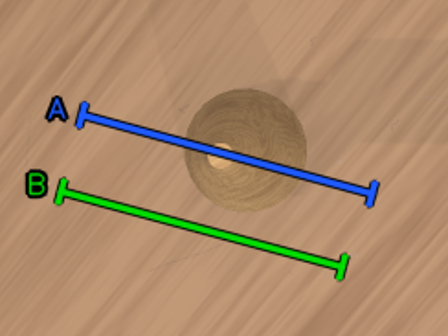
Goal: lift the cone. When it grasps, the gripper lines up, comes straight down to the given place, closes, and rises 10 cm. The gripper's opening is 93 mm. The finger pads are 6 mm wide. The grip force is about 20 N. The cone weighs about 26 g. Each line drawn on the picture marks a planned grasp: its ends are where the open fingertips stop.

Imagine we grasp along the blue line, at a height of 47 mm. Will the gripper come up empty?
No.
